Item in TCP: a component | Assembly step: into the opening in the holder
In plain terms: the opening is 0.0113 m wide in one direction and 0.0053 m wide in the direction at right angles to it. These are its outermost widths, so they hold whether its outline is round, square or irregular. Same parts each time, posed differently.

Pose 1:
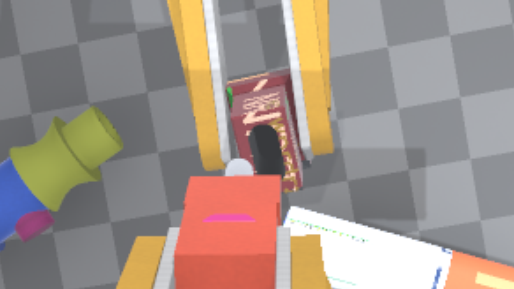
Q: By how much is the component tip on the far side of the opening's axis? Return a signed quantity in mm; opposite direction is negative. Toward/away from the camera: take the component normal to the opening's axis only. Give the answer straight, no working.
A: 0.8
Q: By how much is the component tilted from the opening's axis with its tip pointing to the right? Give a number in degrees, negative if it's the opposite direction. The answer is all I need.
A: 0
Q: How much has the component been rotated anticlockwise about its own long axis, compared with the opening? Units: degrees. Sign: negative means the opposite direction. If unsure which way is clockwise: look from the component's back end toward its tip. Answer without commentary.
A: -12
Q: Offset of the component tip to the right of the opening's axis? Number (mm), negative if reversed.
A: -4.2
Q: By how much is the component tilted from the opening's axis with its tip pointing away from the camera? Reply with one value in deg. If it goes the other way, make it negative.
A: 0

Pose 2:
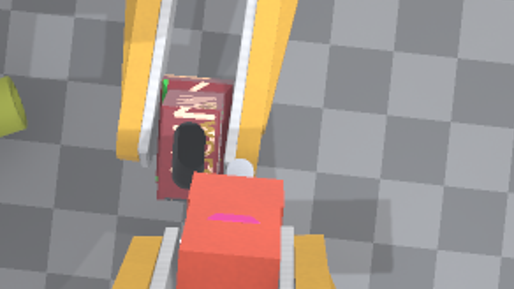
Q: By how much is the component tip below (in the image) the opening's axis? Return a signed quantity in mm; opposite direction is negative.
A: 4.9
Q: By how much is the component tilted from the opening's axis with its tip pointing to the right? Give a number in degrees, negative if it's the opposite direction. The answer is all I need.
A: 1
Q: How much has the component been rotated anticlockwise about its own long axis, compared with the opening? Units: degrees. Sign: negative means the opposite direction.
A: -1
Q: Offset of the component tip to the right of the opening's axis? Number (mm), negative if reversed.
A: 8.2
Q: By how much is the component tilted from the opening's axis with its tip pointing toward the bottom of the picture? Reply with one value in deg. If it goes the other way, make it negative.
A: -4

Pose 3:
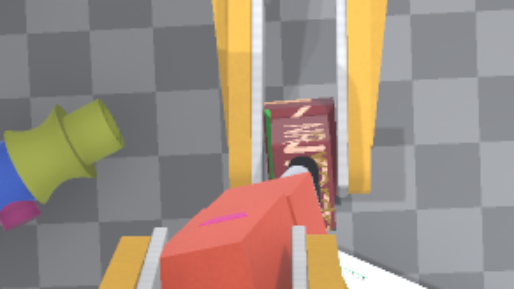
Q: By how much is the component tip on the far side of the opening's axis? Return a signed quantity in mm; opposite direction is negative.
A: 0.1
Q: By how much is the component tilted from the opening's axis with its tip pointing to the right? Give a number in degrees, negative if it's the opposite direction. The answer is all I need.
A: 14
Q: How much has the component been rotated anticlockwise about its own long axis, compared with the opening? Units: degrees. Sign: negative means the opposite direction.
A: 12
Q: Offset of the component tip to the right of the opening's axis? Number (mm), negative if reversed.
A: -0.1
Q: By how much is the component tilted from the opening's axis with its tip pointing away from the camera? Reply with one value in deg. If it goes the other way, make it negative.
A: 2

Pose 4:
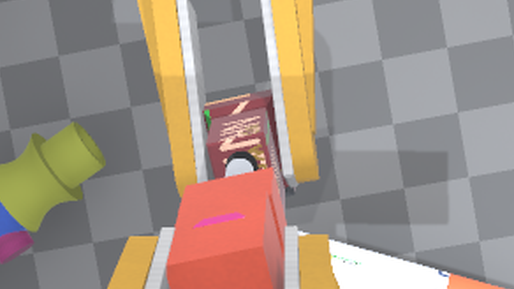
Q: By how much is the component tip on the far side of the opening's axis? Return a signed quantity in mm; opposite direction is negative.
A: -0.1
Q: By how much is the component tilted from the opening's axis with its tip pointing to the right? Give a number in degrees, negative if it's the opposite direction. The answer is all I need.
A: 0
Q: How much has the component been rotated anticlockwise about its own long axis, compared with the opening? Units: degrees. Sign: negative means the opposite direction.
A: 0
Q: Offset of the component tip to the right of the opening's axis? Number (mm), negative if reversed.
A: -0.2
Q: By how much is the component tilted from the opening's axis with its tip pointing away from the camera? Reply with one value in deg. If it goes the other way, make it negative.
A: 0

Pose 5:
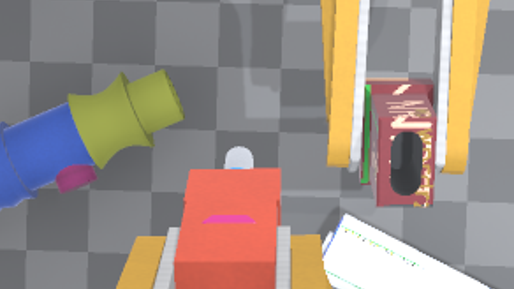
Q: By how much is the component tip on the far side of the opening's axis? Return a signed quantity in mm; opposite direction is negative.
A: -3.4
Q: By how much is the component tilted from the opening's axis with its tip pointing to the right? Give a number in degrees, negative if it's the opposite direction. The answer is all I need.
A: 0
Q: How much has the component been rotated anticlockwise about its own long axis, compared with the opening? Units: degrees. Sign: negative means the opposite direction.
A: 0
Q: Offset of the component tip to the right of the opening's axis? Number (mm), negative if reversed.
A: -27.4
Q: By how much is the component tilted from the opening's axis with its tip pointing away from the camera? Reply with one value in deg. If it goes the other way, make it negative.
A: -3

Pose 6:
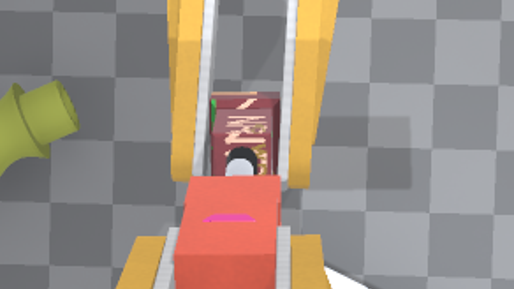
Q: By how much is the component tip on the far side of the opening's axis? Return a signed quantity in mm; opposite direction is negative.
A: 0.0
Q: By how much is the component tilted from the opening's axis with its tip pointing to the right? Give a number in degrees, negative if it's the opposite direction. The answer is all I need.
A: 0
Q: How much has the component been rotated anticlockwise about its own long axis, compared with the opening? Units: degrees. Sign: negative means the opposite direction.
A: 0
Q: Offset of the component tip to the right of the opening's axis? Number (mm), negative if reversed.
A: -0.2
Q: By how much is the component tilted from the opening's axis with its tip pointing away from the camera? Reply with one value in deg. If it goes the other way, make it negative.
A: 0

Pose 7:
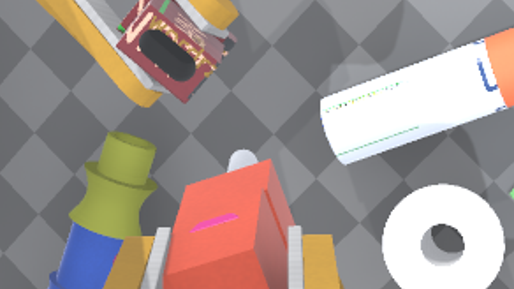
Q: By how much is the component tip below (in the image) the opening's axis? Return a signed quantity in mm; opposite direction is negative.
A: 15.8
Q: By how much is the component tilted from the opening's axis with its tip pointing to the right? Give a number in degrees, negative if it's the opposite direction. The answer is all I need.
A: 2
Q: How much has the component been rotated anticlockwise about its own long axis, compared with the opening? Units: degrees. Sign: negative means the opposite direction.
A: -30
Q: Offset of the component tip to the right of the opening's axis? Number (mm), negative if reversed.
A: 14.7
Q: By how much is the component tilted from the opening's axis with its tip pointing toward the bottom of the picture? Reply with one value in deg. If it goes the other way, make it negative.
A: -3

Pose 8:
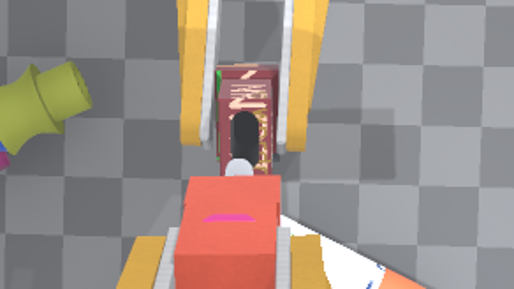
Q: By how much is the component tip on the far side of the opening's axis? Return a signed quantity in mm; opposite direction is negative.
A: 0.0
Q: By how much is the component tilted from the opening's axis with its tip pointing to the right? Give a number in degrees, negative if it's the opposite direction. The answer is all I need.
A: 0
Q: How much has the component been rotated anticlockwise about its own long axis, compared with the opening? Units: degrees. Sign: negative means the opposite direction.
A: 0
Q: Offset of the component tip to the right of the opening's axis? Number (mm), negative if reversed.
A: 0.0
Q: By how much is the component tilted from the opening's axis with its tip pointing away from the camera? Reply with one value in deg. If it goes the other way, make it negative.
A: 0
